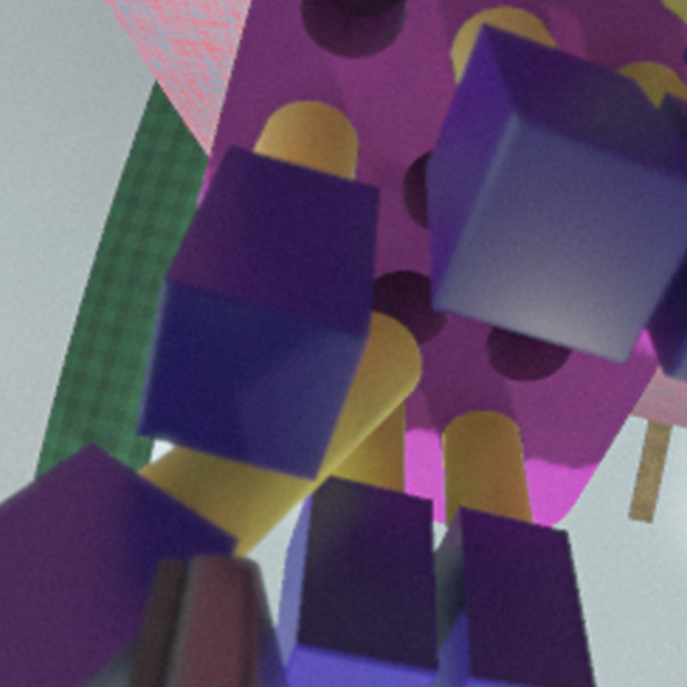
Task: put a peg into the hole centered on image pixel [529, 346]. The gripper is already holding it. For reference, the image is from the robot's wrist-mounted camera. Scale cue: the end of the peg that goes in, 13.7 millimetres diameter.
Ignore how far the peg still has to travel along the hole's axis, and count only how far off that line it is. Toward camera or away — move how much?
8.2 mm away from the camera.
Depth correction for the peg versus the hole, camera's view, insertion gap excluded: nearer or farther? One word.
farther
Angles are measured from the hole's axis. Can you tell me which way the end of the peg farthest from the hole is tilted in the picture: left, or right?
Left
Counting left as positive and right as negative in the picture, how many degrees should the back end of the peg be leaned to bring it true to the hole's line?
-21.5°
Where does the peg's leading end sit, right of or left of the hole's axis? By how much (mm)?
23.0 mm left
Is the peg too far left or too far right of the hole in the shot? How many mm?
Left, 23.0 mm
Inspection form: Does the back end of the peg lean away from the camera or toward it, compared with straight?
The back end leans 14.6° toward the camera.
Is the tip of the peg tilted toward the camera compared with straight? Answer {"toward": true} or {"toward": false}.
{"toward": false}
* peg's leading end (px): [377, 358]
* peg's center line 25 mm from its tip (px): [290, 431]
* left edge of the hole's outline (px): [485, 350]
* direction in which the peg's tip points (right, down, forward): [0.37, -0.36, 0.85]
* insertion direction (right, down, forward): [-0.01, -0.58, 0.81]
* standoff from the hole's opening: 11.7 mm
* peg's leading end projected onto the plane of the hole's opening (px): [379, 315]
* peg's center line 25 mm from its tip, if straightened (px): [371, 476]
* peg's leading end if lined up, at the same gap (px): [538, 390]
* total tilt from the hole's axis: 25.8°
